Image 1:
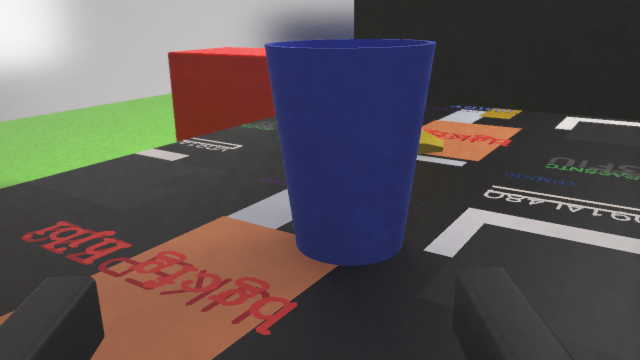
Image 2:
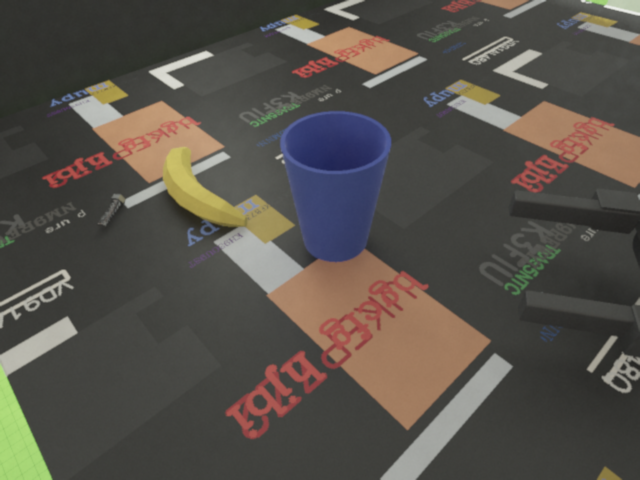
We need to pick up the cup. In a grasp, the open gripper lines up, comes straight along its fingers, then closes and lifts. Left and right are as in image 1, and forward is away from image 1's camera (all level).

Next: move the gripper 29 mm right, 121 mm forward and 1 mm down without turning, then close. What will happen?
A finger catches its edge, and pushes it aside.

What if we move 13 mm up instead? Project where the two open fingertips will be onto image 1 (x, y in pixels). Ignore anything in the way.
(95, 265) and (456, 257)

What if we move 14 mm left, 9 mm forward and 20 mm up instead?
(54, 228) and (400, 221)

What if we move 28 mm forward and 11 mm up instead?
(132, 230) and (433, 223)

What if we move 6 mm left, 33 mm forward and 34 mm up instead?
(108, 156) and (415, 150)
